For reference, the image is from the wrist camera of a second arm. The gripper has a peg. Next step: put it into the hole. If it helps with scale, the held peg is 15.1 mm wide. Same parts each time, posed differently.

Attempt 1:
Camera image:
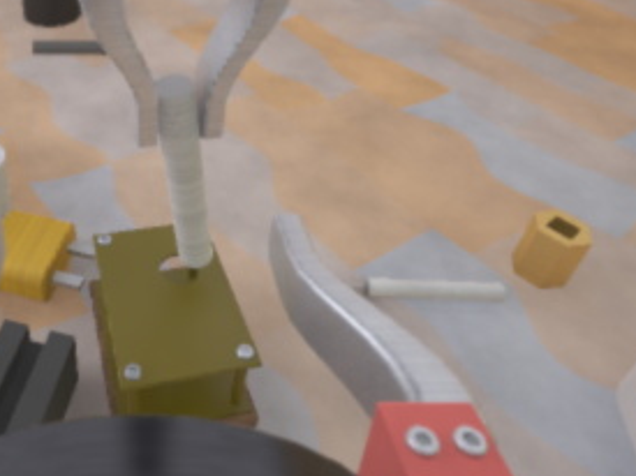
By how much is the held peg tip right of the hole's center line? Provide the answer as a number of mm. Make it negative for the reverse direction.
6.6

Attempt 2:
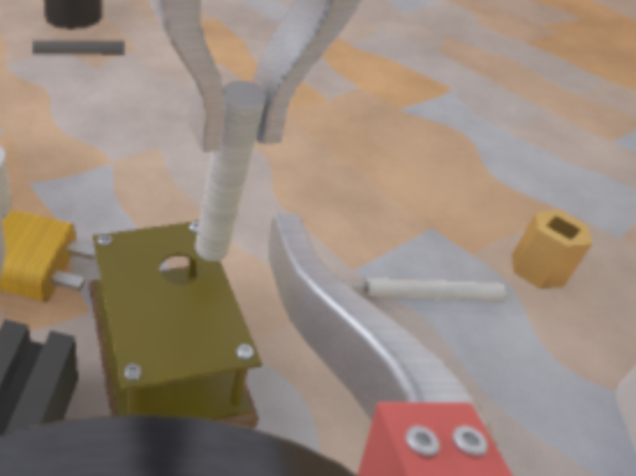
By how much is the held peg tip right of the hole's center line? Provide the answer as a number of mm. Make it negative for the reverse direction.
13.5

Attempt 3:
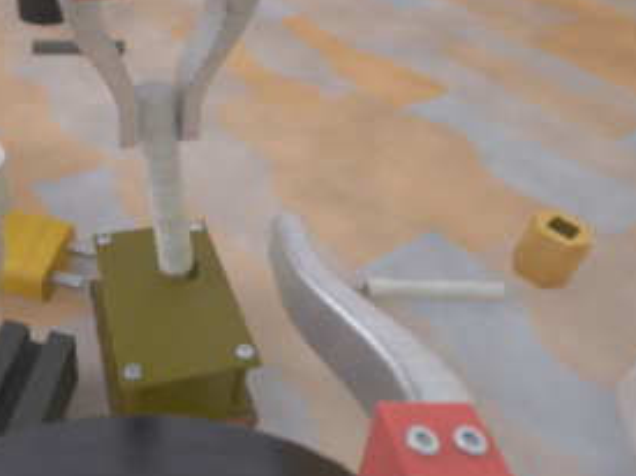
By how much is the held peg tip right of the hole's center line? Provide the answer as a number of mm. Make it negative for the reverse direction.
-1.9

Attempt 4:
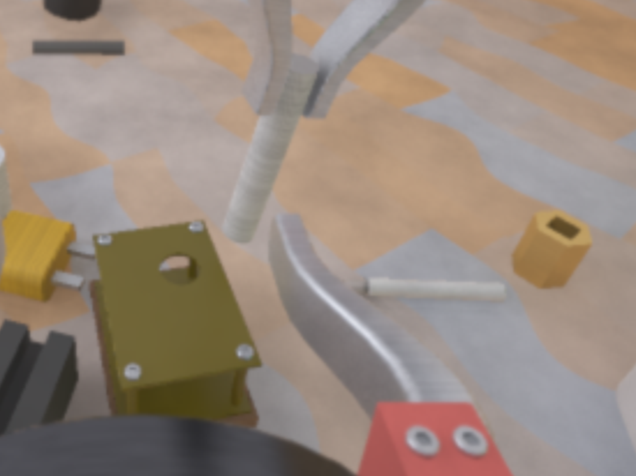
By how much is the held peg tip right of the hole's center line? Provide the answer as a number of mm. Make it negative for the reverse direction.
24.4

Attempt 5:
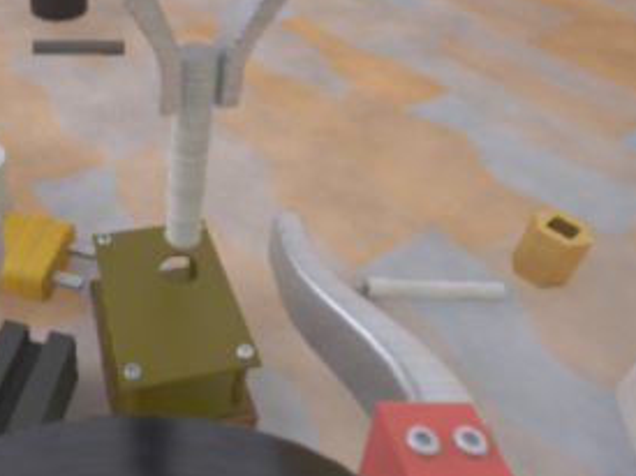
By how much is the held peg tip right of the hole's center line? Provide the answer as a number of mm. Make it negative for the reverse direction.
0.0

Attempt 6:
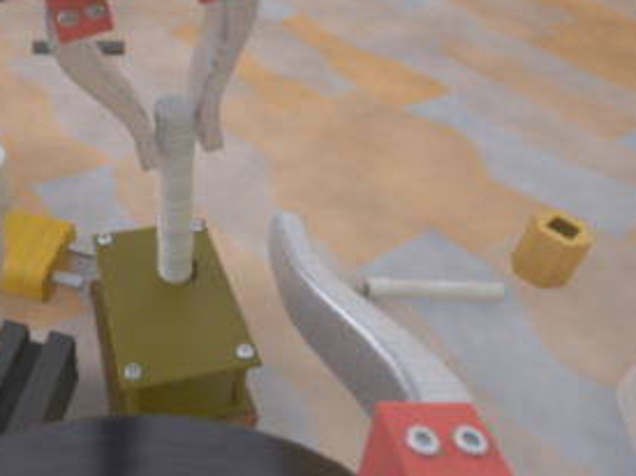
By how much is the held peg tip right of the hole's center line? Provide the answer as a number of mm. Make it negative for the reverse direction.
-2.1

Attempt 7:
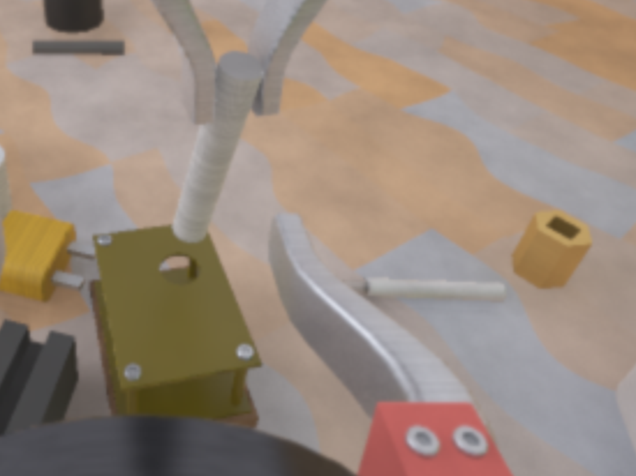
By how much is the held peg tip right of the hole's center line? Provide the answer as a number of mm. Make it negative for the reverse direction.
2.7
